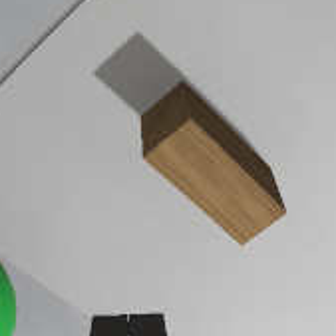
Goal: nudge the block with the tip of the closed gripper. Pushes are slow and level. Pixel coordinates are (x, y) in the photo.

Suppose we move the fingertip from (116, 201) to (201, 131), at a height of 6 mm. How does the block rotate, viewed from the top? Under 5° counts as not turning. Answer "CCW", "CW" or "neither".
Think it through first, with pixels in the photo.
In the photo, it goes mostly right.
The center of mass is at (213, 163). Projected to the push's height, it's at (209, 149).
The push's line passes above the center of mass.
Pushing right, above the center of mass, turns it clockwise.
Answer: CW
